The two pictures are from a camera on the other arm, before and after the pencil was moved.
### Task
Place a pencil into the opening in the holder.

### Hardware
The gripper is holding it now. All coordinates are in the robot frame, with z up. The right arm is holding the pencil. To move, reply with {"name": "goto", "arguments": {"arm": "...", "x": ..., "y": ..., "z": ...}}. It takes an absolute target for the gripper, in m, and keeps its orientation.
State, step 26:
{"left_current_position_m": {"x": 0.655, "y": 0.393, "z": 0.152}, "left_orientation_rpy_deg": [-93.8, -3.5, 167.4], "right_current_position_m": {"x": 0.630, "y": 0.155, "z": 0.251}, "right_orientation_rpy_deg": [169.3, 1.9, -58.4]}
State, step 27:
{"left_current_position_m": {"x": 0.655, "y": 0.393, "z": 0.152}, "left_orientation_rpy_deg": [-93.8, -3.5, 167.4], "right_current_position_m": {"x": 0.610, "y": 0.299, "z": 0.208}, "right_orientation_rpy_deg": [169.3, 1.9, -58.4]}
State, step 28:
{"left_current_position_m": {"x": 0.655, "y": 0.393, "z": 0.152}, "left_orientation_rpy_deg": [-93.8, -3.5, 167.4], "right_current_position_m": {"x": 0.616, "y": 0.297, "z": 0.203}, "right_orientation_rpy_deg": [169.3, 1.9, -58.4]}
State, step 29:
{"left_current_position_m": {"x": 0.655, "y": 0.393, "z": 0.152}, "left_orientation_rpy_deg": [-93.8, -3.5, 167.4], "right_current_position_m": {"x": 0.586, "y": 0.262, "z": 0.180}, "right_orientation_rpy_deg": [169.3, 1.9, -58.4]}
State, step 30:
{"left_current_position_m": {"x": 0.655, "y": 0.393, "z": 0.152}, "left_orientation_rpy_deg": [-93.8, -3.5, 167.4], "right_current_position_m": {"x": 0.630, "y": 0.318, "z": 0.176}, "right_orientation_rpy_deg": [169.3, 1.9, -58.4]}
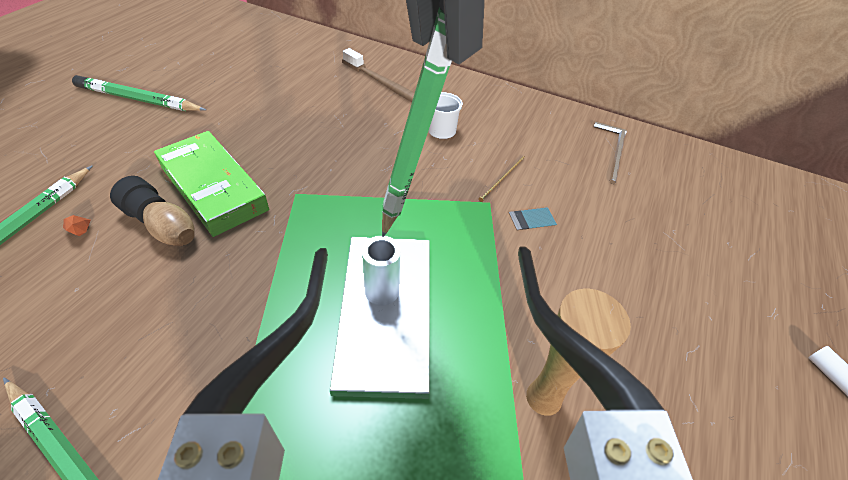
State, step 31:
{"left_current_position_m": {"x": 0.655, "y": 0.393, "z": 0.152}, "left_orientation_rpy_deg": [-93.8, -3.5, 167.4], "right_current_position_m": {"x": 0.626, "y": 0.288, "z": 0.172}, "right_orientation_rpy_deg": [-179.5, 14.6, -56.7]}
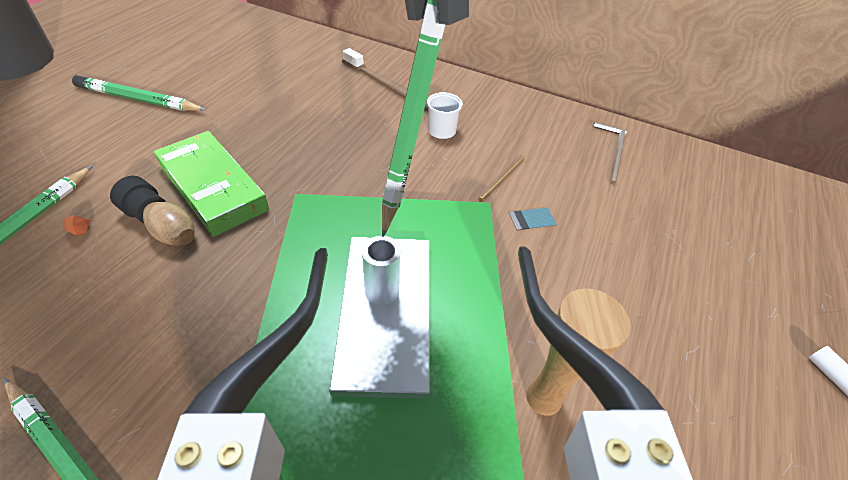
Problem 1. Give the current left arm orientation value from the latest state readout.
[-93.8, -3.5, 167.4]
